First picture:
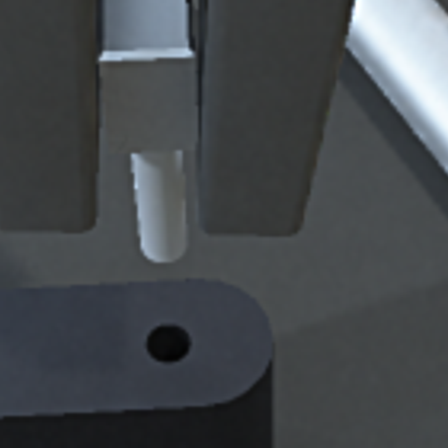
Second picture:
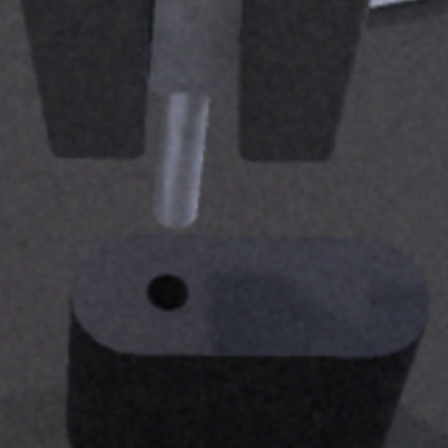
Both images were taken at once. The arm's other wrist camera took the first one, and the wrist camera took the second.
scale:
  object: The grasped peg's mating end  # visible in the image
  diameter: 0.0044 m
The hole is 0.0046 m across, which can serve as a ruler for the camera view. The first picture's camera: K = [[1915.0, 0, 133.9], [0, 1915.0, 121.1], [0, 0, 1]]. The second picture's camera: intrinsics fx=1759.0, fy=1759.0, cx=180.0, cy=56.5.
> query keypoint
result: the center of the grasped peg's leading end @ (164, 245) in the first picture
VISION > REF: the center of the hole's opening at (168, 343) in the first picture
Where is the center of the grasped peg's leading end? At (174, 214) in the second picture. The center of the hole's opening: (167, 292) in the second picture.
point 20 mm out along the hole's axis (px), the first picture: (158, 231)
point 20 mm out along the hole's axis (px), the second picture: (180, 188)
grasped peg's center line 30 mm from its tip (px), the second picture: (194, 5)
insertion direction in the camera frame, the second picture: [-0.07, 0.62, 0.78]
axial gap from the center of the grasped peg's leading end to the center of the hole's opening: 16.5 mm
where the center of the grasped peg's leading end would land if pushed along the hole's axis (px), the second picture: (164, 298)
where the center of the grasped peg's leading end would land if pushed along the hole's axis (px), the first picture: (172, 337)
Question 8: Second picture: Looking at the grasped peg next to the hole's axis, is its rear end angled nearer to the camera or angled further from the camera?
further
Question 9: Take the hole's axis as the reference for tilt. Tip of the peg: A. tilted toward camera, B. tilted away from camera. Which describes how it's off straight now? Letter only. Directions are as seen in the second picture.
A
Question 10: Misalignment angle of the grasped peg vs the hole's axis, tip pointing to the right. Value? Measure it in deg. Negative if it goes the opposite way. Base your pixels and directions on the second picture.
0.8
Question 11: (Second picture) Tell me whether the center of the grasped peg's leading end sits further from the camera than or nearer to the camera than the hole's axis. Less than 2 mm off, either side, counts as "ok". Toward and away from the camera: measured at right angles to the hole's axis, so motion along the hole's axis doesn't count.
ok
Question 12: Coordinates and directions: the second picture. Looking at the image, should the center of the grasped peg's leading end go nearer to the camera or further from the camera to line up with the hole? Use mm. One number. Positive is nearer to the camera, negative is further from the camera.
-0.8
